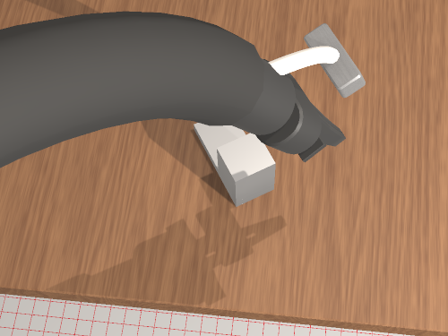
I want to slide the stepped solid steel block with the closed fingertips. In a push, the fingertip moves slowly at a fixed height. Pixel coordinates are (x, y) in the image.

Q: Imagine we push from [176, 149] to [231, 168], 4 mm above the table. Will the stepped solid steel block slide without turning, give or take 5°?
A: No.
